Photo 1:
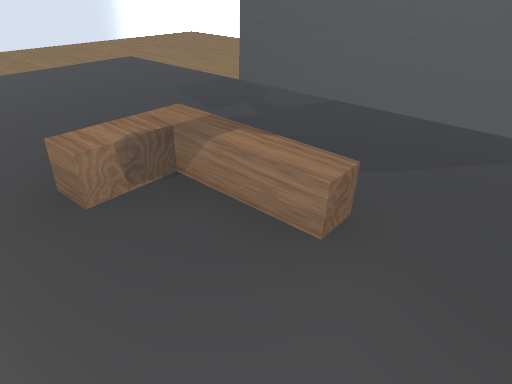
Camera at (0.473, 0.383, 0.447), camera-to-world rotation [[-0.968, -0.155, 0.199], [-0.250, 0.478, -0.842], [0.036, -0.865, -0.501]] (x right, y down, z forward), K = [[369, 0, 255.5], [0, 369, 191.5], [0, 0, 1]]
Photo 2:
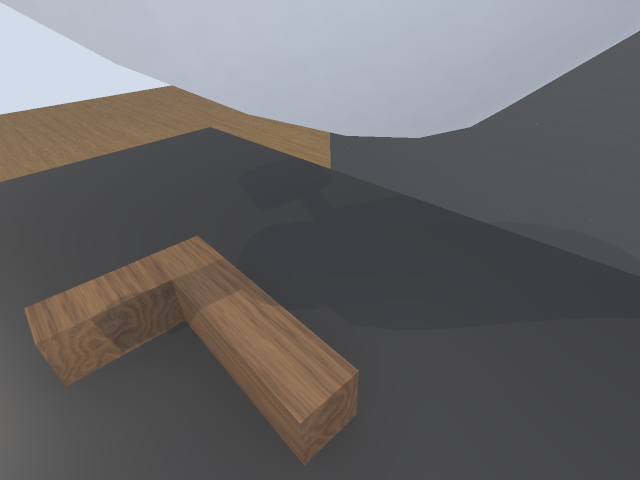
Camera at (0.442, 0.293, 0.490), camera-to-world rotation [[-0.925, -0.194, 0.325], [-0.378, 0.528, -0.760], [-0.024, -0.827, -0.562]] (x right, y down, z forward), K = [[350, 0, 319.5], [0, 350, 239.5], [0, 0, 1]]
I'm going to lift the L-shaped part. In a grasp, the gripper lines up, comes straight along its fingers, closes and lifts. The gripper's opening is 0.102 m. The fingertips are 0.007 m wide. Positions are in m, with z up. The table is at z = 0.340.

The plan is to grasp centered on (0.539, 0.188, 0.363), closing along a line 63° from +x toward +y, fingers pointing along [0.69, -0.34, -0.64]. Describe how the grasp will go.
It's held firmly, and lifts cleanly.
